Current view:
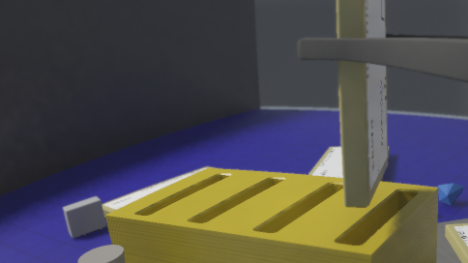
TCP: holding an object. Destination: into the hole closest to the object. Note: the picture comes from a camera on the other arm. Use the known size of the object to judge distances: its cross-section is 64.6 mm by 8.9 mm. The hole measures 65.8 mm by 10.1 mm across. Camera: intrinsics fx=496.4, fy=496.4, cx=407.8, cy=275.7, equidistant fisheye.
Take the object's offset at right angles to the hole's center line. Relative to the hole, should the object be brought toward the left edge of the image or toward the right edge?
It should be brought toward the right edge.

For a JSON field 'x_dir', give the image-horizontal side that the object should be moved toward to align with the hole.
right

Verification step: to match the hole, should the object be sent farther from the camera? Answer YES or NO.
NO

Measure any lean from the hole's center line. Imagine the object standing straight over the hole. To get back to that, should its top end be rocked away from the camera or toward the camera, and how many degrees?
Toward the camera, 2 degrees.

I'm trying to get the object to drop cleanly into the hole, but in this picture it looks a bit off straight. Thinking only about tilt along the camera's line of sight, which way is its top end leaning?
Away from the camera

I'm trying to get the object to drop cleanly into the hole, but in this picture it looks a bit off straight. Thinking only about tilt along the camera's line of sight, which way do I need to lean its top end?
Toward the camera
